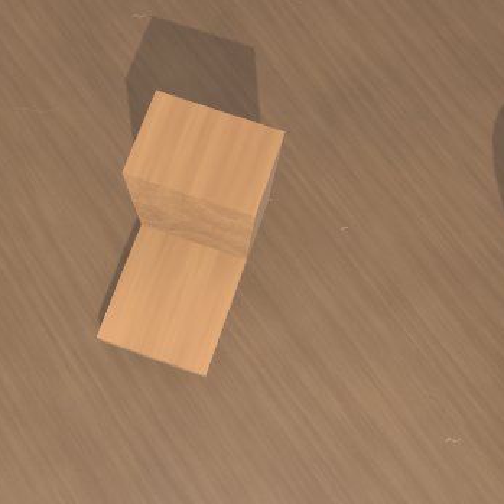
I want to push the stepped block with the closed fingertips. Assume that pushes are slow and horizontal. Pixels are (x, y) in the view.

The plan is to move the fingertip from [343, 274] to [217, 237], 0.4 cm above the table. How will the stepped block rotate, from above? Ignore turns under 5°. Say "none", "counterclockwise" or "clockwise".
none

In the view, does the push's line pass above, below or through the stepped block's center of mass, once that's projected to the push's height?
Through it

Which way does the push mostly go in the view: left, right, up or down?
left
